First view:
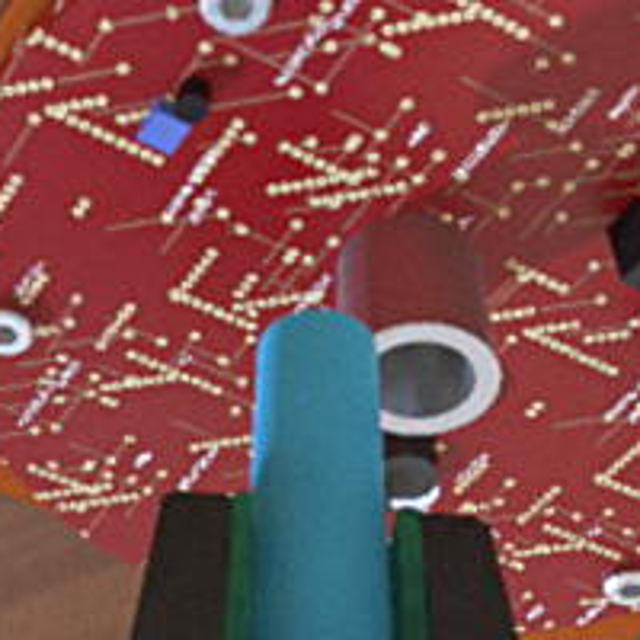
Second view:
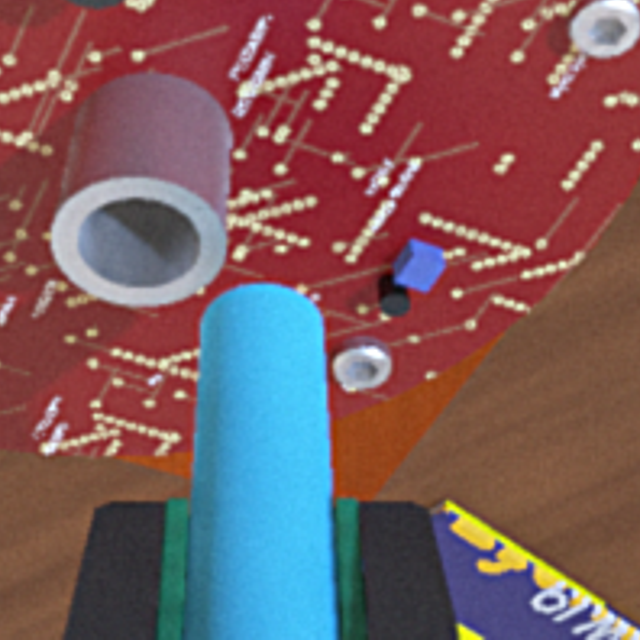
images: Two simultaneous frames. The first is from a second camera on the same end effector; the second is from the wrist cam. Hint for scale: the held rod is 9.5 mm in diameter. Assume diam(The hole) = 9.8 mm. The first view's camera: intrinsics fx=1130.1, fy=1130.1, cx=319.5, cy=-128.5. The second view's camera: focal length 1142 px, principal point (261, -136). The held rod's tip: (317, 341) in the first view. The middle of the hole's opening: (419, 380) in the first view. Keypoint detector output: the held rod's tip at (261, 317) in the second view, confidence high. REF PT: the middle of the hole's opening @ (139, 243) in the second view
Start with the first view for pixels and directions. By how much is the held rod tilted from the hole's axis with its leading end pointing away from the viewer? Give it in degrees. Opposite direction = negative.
0
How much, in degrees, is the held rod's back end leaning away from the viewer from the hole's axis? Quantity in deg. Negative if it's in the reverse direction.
0
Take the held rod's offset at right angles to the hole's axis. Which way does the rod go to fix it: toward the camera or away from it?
Away from the camera, 7.6 mm.
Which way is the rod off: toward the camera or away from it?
Toward the camera, 7.6 mm.
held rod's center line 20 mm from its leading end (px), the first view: (317, 593)
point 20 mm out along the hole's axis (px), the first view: (442, 626)
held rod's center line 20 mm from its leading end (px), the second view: (261, 573)
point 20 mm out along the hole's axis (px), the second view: (108, 485)
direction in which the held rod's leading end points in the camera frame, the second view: [0.00, -0.47, 0.88]
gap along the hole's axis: 2.0 mm
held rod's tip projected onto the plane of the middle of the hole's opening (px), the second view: (261, 297)
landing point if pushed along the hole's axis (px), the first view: (317, 321)
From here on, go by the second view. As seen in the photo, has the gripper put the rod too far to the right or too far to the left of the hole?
It has put it too far to the right.
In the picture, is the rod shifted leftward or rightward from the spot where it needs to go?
It's shifted rightward.
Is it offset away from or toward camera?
Away
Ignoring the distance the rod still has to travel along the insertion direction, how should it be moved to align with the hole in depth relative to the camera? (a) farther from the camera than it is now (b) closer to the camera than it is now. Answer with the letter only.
b
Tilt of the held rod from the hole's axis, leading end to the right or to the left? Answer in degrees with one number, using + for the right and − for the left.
0
